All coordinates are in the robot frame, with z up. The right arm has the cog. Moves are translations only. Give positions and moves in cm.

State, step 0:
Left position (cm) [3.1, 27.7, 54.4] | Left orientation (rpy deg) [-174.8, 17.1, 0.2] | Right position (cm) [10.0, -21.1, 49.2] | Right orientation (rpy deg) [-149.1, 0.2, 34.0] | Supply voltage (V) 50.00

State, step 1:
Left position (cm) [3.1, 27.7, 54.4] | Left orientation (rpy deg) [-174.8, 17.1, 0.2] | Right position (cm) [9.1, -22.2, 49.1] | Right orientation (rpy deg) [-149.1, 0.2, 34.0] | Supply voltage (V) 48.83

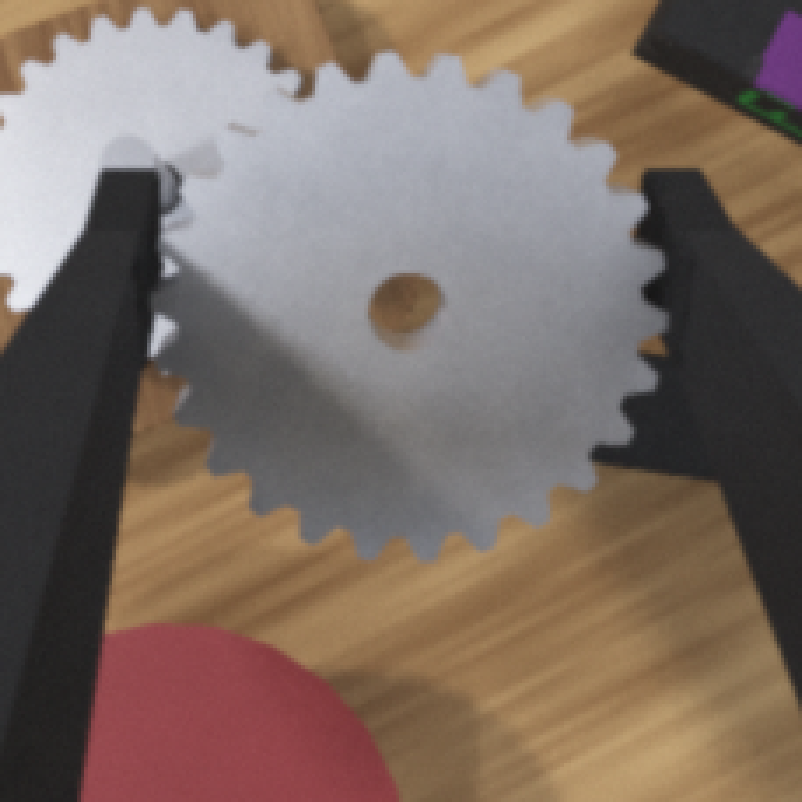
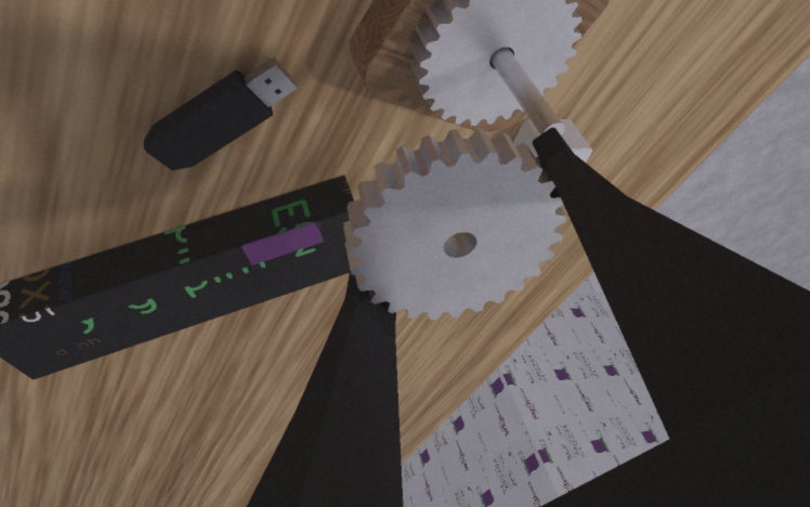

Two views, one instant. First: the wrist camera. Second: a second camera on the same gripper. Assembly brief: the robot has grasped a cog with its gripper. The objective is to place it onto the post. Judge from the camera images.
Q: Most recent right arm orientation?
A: [-149.1, 0.2, 34.0]
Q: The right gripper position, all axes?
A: [9.1, -22.2, 49.1]
